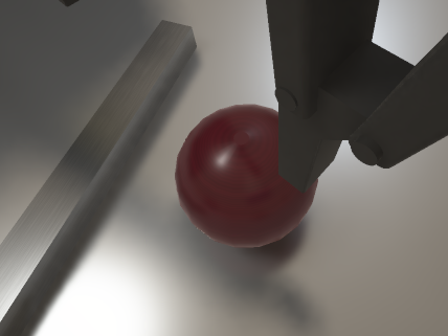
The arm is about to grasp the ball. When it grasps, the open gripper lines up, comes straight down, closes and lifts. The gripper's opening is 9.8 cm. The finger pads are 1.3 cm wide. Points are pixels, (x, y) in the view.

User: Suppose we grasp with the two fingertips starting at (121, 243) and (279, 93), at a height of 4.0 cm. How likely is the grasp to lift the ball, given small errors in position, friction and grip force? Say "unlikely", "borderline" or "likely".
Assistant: borderline
